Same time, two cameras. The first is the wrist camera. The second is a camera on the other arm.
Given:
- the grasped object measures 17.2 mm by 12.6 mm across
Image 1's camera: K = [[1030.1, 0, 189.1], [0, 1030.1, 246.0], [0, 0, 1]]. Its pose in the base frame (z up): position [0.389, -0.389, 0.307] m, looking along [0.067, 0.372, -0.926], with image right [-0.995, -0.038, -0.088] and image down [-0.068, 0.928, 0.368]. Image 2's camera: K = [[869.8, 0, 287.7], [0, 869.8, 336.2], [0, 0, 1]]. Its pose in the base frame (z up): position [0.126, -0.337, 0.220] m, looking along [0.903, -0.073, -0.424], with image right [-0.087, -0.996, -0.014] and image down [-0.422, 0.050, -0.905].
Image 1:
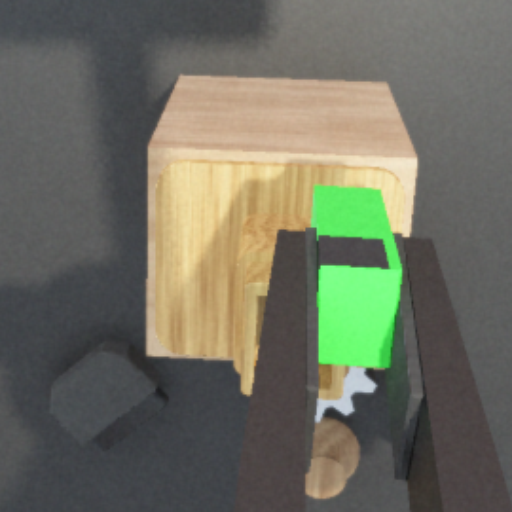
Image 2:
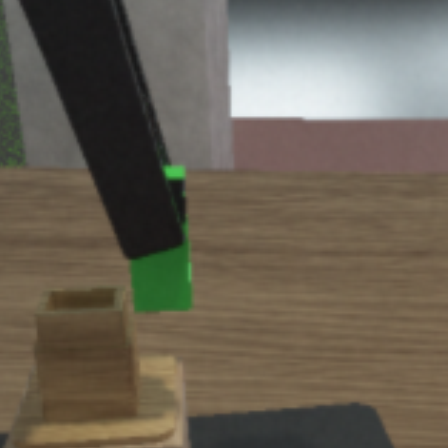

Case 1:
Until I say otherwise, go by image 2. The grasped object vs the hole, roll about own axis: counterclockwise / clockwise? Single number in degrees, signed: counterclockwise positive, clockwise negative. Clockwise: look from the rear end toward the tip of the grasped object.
-1
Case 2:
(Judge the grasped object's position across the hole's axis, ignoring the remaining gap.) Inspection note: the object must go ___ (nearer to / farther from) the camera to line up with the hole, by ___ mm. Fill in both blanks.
Farther from, 10.6 mm
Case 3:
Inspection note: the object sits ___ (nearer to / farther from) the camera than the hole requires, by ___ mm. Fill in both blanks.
Nearer to, 10.6 mm
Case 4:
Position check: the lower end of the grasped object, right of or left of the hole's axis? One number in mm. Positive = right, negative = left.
24.8
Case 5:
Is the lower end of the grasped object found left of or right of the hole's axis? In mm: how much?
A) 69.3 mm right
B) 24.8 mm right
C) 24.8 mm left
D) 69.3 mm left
B
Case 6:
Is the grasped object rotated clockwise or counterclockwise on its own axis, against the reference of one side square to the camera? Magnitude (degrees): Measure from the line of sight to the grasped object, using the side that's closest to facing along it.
clockwise, 4°
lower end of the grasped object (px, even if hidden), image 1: [343, 228]
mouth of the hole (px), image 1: [294, 343]
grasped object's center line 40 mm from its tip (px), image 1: [356, 316]
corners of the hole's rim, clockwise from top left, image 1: [257, 295], [337, 299], [330, 390], [253, 385]
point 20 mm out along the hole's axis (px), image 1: [295, 392]
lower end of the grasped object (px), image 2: [164, 303]
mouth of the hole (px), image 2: [81, 298]
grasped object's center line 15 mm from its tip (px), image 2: [160, 257]
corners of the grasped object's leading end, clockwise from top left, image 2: [138, 297], [191, 295], [191, 310], [135, 312]
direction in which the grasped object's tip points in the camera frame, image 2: [0.01, 0.91, 0.42]
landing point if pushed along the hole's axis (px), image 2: [164, 304]
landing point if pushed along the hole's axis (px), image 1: [343, 227]
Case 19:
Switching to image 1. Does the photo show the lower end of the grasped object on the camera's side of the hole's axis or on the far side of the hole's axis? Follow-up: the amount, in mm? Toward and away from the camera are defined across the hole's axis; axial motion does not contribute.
camera's side, 24.5 mm
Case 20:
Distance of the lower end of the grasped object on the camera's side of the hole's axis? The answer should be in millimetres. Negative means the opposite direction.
24.5
